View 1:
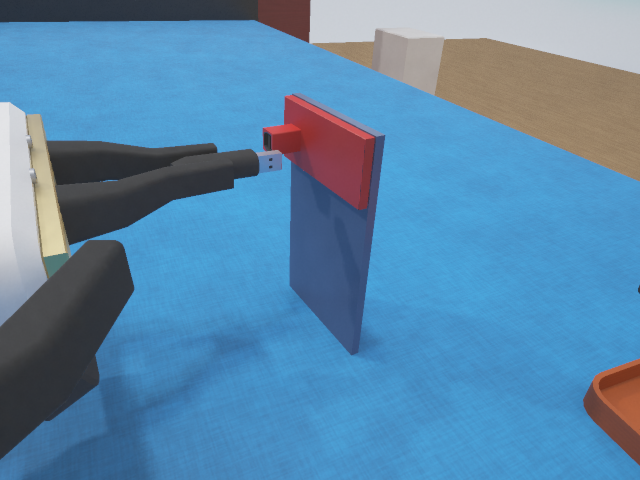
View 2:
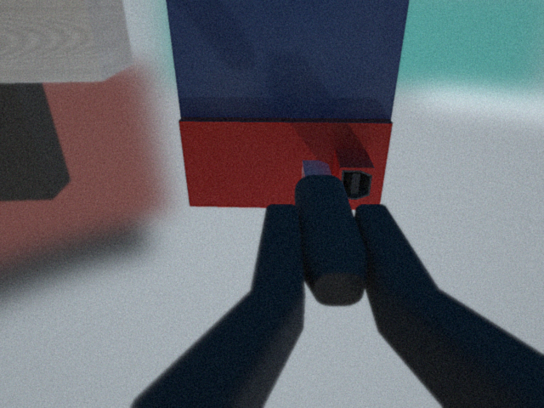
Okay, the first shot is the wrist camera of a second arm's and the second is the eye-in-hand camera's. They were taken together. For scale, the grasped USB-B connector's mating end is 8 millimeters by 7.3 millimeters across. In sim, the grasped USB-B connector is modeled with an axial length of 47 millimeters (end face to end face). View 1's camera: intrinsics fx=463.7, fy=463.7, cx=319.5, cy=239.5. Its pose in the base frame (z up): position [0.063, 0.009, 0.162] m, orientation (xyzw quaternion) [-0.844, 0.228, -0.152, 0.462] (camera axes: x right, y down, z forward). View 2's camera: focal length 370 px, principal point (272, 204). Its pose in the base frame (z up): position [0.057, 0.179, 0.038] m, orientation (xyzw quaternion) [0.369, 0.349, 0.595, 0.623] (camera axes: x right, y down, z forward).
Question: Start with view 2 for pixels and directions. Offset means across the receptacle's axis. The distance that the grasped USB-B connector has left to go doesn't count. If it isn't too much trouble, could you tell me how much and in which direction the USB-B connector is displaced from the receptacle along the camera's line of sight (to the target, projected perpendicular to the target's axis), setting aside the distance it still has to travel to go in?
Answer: 7.2 mm toward the camera
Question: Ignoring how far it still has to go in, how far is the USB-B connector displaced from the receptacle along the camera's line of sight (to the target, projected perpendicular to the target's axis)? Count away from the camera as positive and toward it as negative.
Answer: -7.2 mm
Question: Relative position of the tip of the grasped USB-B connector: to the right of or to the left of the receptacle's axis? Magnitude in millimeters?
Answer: 10.5 mm left
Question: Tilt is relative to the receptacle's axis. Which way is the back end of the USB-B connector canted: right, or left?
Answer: It's canted right.
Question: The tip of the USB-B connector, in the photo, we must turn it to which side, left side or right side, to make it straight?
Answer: right
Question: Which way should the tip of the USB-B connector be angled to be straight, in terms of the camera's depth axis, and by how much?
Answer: Away from the camera, 2°
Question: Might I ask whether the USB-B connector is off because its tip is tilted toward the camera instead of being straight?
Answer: Yes
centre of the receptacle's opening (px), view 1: (267, 141)
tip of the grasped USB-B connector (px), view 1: (278, 158)
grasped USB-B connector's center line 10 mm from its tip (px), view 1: (258, 161)
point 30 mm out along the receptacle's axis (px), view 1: (205, 151)
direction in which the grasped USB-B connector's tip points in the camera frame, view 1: [0.87, -0.21, 0.45]
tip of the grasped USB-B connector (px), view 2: (314, 172)
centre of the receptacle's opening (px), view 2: (355, 185)
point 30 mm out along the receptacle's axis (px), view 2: (376, 245)
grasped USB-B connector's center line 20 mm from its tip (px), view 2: (322, 208)
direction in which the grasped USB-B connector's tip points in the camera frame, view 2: [0.01, -0.50, 0.86]
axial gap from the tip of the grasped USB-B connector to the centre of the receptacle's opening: 0.3 mm
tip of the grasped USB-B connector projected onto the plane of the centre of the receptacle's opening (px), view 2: (314, 172)
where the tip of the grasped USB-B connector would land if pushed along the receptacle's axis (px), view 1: (279, 158)
